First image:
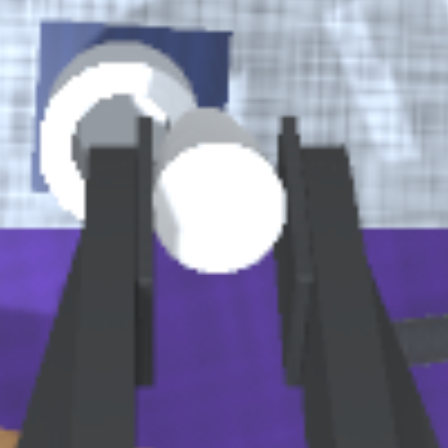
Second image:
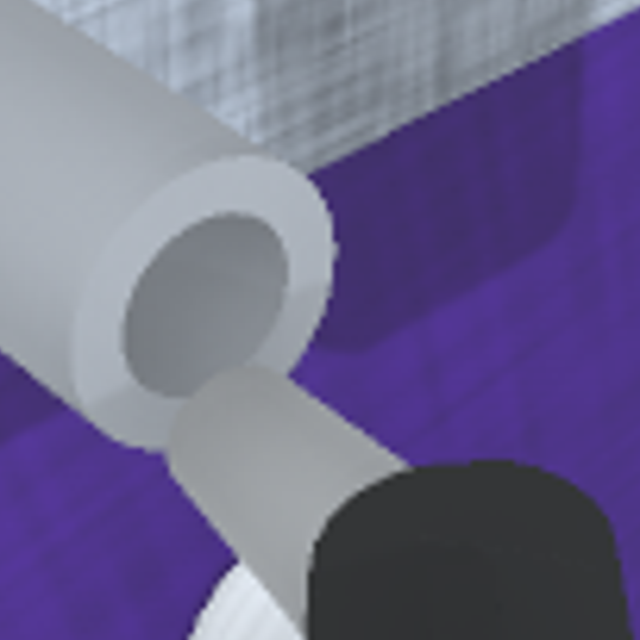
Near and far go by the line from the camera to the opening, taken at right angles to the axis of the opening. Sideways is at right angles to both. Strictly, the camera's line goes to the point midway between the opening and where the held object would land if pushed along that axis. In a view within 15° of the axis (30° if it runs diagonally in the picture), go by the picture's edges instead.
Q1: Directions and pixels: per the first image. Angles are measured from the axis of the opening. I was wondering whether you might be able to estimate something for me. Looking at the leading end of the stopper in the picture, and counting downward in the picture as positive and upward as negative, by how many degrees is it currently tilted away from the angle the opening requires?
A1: -6°

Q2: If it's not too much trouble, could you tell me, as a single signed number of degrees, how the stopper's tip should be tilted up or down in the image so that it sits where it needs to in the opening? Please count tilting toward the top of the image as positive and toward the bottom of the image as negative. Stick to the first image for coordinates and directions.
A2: -6°

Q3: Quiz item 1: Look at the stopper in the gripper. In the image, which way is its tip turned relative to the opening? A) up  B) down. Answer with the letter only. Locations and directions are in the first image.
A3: A

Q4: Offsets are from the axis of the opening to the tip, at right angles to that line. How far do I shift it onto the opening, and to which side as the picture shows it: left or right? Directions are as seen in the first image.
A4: 8.9 mm to the left

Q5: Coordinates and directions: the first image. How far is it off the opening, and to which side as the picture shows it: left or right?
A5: 8.9 mm to the right

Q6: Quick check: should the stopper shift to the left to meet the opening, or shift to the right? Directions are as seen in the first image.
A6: It should shift to the left.
